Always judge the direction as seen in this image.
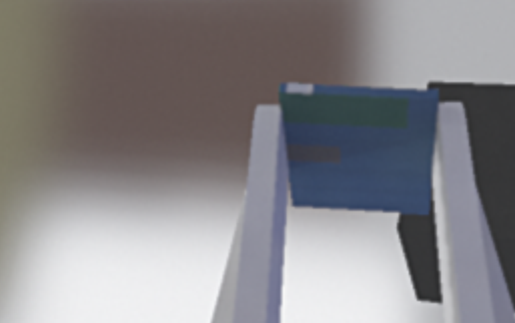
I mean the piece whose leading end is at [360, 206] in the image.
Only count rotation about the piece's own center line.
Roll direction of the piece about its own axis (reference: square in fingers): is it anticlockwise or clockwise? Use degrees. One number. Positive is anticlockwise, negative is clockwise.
-4.3
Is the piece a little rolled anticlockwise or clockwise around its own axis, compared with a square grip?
Clockwise
